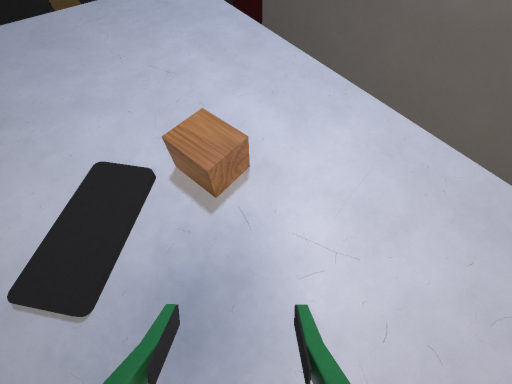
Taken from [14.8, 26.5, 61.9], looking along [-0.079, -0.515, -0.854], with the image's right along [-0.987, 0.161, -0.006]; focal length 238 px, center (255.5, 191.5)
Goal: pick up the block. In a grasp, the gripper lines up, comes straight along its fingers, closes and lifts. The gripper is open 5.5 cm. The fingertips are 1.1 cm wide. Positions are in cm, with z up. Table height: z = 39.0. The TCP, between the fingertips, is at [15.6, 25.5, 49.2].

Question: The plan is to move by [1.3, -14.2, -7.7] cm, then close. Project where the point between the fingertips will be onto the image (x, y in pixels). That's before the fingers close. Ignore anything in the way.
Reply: [213, 173]

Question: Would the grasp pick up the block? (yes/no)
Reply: no
